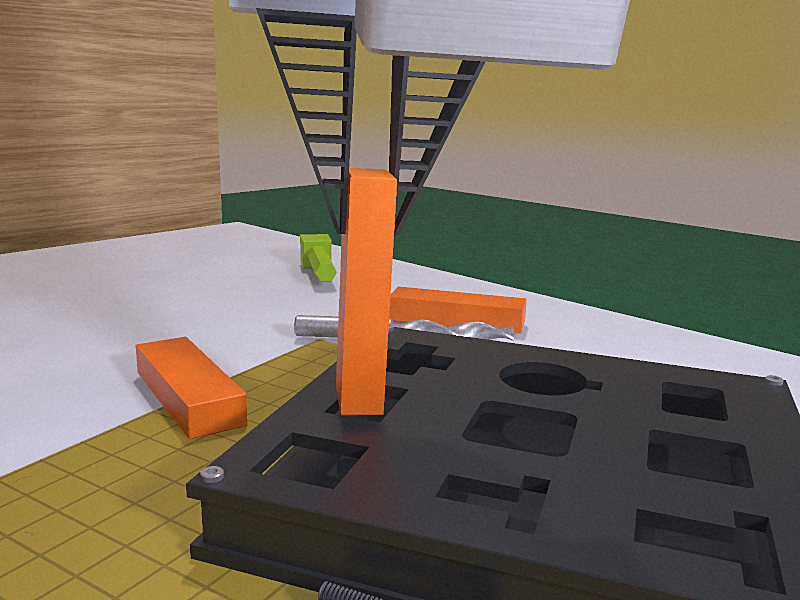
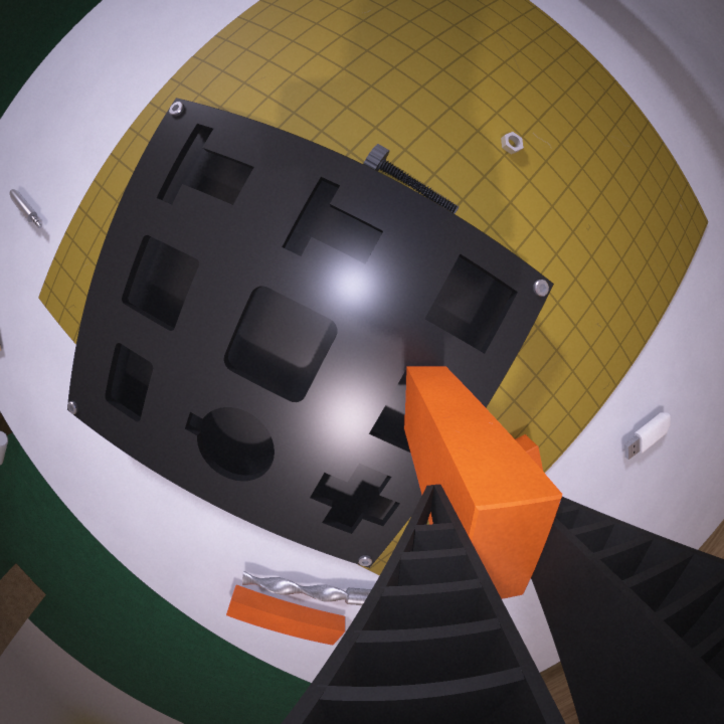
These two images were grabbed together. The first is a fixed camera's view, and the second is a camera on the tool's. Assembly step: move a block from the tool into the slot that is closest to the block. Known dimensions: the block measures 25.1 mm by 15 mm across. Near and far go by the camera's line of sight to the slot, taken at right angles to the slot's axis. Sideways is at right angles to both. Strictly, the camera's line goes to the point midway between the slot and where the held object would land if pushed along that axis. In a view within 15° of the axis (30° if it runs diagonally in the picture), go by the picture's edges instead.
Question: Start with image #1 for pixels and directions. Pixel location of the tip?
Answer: [358, 401]
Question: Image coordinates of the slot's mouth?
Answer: [368, 400]
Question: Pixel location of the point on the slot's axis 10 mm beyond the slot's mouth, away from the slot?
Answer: [368, 375]
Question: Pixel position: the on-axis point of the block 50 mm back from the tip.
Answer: [365, 268]
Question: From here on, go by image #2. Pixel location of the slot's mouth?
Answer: [411, 412]
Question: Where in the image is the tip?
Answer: [424, 398]
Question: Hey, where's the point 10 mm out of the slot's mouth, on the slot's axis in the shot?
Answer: [416, 422]
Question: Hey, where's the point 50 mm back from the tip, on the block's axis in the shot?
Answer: [458, 464]
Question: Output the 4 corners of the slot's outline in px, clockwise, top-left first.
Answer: [408, 365], [454, 390], [414, 454], [368, 433]
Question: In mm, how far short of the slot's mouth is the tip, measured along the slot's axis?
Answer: 3 mm
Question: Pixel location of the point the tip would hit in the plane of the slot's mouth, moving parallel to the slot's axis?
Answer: [423, 395]
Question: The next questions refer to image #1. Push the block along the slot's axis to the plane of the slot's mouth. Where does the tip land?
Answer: [358, 408]
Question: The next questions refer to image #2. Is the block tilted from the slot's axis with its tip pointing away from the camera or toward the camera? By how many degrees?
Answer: away, 1°
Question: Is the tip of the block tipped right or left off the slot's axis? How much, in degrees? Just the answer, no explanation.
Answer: right, 2°
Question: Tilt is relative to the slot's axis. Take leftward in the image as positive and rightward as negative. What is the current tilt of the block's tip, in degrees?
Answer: -2°
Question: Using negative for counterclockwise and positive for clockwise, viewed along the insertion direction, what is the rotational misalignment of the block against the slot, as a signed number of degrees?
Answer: -28°
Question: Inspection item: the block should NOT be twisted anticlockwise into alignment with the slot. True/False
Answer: True
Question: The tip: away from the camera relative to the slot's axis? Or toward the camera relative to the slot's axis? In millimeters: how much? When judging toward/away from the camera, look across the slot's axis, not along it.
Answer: toward, 4 mm
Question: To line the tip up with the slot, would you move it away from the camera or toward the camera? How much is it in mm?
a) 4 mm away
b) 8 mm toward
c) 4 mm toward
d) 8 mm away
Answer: a
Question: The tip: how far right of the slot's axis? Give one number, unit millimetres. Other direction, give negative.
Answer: 7
